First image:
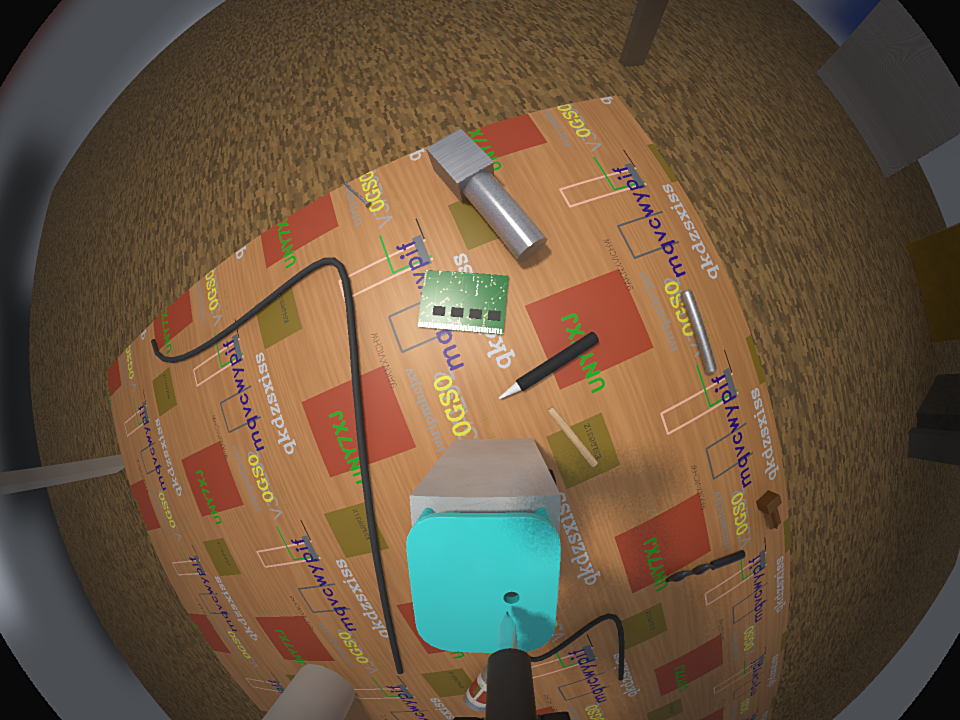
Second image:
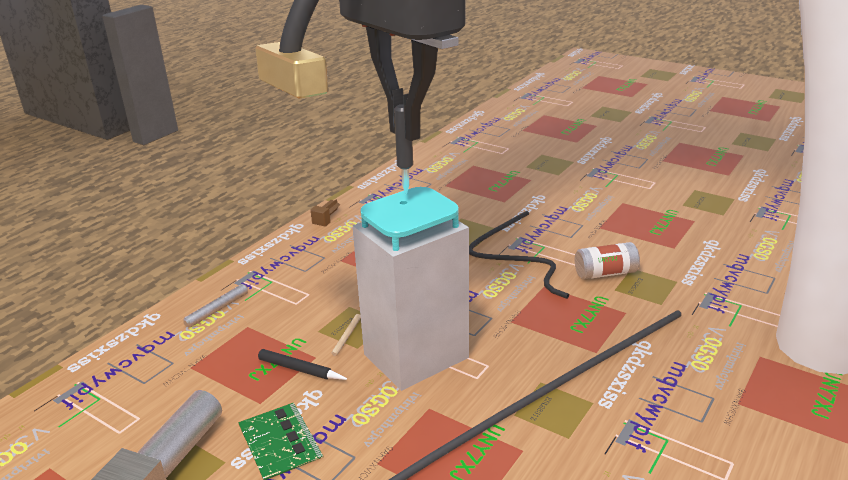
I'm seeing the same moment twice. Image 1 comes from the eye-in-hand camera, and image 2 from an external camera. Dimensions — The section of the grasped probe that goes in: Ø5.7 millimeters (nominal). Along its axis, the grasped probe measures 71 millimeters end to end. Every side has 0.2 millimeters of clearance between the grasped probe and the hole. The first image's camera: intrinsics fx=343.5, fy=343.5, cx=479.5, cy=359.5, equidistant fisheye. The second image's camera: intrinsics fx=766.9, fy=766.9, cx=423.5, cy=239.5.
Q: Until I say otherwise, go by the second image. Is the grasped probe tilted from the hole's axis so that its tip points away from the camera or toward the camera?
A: toward
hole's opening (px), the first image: (511, 597)
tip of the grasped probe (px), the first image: (506, 612)
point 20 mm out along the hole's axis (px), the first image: (512, 631)
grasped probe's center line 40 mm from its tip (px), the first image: (510, 697)
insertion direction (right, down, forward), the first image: [0.07, 0.05, 1.00]
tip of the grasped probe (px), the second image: (406, 194)
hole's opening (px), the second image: (403, 202)
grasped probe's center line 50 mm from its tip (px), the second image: (403, 133)
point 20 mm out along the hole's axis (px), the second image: (402, 179)
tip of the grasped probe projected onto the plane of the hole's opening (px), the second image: (406, 202)
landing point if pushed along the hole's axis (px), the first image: (506, 601)
